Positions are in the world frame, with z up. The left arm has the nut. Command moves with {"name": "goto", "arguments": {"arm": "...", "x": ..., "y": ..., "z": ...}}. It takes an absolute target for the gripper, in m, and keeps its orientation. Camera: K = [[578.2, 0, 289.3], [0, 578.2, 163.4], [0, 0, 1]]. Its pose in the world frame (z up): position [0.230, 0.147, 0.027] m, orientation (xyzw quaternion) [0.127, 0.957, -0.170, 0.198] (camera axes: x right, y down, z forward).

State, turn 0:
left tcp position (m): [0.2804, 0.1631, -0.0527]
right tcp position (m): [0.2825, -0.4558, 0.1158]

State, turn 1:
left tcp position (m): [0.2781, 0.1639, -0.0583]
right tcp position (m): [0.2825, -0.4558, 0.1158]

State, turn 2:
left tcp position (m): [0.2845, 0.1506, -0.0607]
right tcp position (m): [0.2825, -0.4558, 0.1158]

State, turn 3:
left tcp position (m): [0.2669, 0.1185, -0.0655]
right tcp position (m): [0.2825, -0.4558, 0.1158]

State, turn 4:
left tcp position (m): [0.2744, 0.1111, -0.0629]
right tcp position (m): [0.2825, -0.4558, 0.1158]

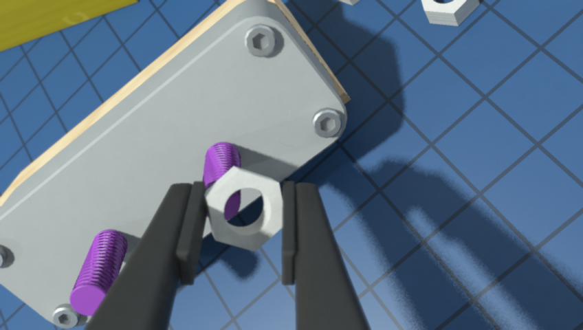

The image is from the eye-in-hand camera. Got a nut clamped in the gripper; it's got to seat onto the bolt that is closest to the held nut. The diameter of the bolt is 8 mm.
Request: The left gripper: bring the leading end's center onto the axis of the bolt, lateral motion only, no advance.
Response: {"name": "goto", "arguments": {"arm": "left", "x": 0.2783, "y": 0.1113, "z": -0.0616}}
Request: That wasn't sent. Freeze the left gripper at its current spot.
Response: {"name": "goto", "arguments": {"arm": "left", "x": 0.2744, "y": 0.1111, "z": -0.0629}}
